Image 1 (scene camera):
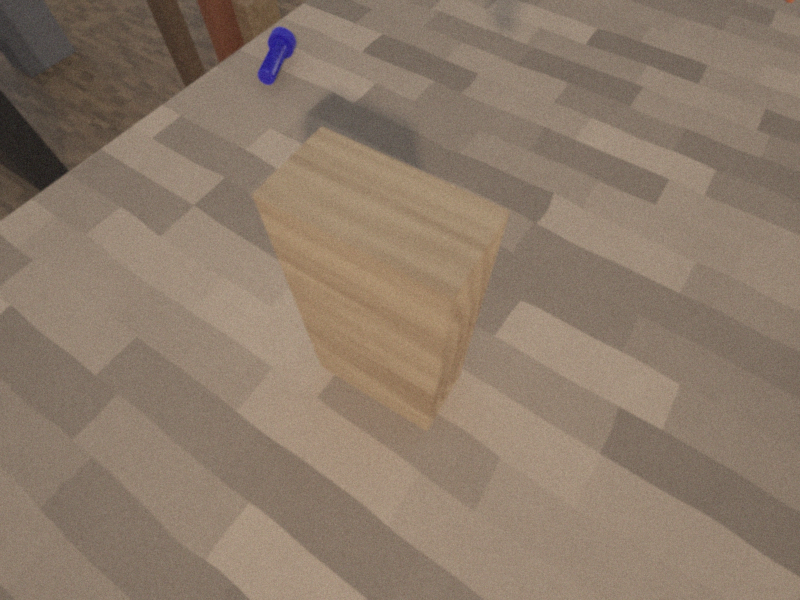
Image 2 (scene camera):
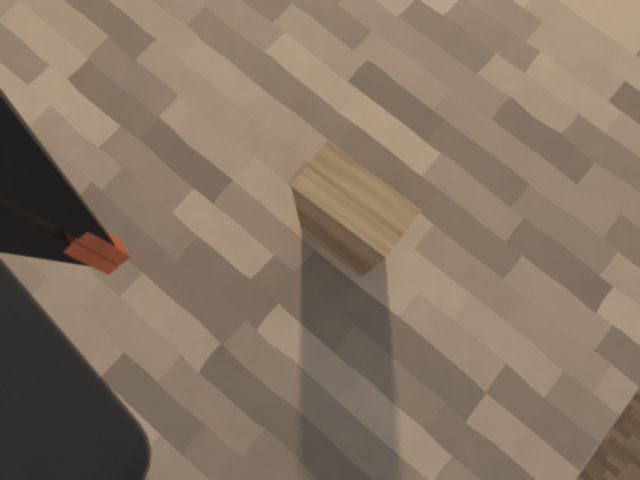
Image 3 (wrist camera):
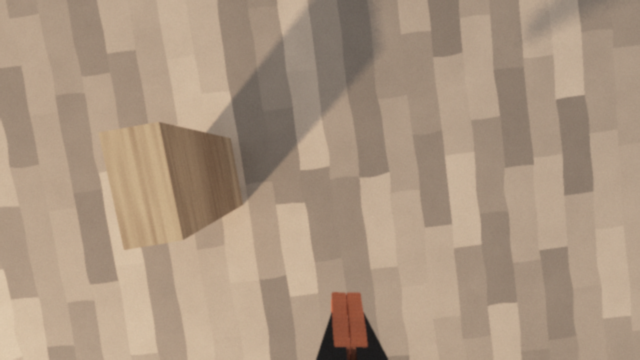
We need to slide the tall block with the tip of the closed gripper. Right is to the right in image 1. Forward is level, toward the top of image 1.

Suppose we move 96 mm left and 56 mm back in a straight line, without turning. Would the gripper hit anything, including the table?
No
